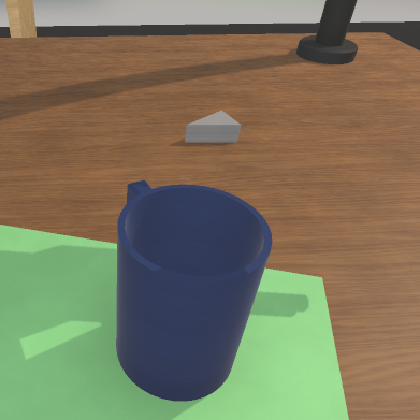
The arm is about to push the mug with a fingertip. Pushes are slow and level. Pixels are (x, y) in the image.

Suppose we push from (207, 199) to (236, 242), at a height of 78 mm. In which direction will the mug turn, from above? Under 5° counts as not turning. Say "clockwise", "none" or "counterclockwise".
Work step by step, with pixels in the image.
In the image, it goes mostly down.
The center of mass is at (175, 293). Projected to the push's height, it's at (182, 246).
The push's line passes right of the center of mass.
Pushing down, right of the center of mass, turns it clockwise.
Answer: clockwise
